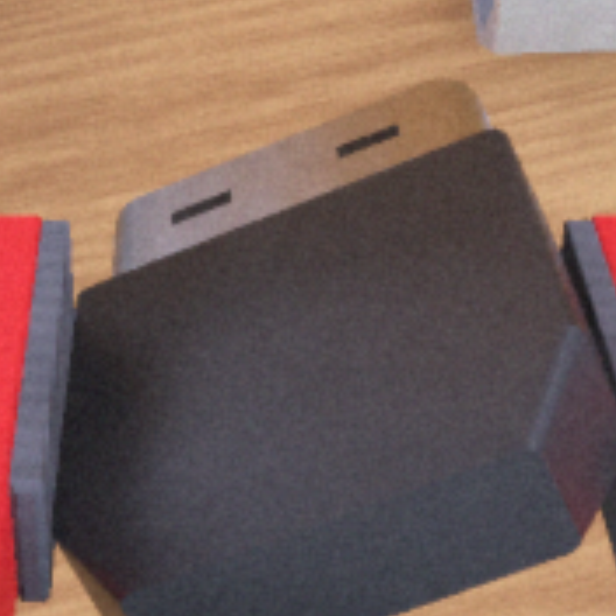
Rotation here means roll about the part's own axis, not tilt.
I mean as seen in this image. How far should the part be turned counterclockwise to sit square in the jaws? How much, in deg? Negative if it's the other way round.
-25
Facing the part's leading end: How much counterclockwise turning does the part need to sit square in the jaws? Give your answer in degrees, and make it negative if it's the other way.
25
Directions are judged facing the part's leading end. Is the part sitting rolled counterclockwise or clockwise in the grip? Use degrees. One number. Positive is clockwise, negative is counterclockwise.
25
